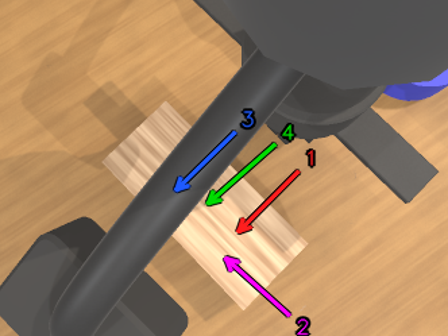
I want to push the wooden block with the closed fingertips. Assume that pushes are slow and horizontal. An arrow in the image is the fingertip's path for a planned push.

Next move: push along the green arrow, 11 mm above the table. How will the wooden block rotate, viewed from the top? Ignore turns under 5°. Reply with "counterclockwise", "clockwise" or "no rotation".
no rotation
